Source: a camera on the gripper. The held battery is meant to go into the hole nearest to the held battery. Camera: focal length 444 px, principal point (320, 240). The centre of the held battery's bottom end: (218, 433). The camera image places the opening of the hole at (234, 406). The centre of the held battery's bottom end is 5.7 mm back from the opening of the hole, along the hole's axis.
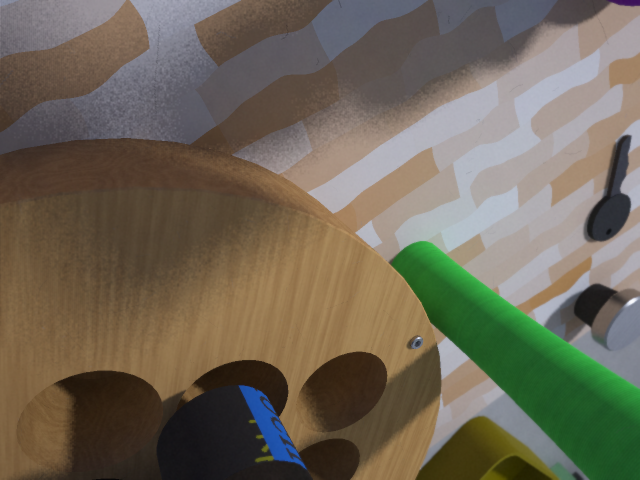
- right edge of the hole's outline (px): (287, 385)
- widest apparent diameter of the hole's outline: 119 px
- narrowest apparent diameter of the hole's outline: 81 px
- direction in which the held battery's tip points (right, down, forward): [-0.46, -0.38, 0.81]
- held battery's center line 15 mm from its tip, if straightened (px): (230, 478)
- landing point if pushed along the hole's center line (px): (214, 418)

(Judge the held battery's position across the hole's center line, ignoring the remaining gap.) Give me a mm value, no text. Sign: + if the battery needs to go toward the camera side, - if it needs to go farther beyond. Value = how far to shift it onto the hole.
1.5

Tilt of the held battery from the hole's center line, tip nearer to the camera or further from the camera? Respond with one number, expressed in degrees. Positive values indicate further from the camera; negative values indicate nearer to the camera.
0.8

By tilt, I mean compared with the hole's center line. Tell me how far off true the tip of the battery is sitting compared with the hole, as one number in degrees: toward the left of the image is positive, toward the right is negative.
4.4°

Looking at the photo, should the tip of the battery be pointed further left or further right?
It should be pointed further right.

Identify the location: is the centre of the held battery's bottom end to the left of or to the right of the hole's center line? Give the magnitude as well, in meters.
left, 0.0064 m

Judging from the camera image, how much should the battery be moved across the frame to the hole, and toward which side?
6.4 mm toward the right
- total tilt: 4.4 degrees
